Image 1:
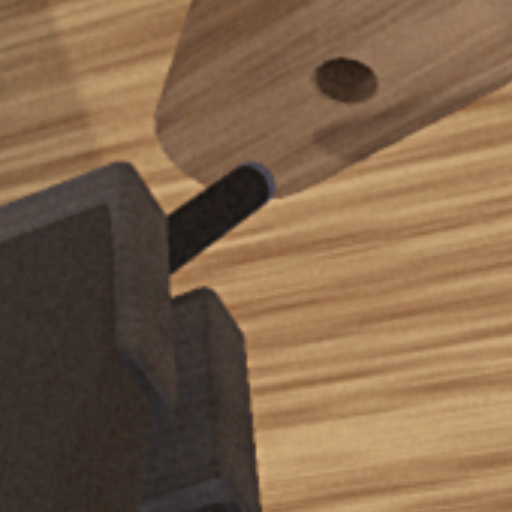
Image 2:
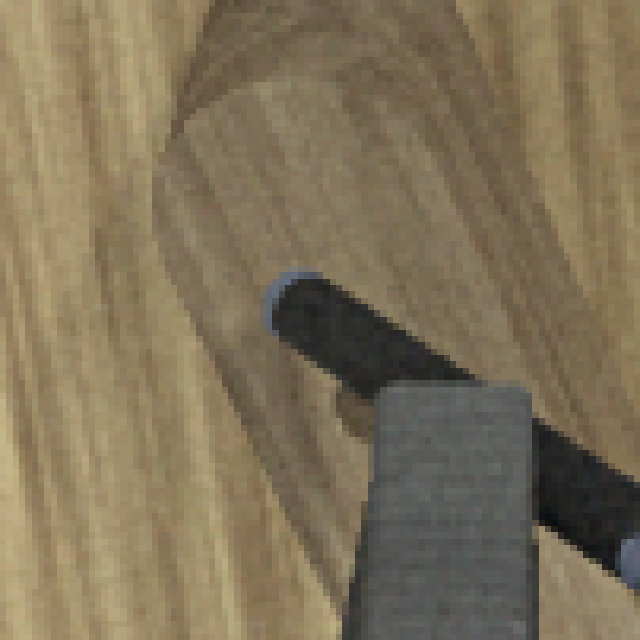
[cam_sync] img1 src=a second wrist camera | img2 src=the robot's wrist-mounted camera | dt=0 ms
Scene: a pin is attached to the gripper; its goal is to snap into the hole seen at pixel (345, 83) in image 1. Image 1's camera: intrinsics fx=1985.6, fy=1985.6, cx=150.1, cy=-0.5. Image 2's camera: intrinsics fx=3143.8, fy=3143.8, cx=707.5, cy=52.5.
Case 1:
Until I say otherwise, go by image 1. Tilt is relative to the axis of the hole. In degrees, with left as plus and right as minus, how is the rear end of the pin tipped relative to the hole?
+19°
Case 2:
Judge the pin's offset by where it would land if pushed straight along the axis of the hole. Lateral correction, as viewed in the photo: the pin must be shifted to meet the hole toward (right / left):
Right
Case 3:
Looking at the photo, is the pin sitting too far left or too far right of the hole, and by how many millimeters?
Too far left, 6 mm
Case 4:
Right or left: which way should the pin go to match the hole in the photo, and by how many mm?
Right, 6 mm
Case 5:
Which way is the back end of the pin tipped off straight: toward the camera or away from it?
The back end is tipped toward the camera.
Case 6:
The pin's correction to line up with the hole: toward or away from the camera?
Toward
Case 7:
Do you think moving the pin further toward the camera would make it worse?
No
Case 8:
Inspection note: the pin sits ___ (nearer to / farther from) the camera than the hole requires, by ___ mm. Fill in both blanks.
Farther from, 10 mm
